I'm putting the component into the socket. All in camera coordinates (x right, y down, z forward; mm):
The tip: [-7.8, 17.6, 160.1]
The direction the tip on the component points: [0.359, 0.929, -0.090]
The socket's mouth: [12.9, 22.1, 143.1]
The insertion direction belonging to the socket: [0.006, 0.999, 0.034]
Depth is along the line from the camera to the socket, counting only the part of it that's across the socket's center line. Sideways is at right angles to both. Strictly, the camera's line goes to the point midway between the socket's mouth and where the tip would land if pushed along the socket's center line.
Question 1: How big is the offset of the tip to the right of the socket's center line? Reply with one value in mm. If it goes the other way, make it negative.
-21
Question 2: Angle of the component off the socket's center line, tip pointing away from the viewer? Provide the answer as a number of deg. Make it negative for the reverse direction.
-7
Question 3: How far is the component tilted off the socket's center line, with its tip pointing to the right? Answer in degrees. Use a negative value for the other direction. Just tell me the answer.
21
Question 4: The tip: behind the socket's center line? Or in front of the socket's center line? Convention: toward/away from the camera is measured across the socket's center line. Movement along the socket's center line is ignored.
Behind
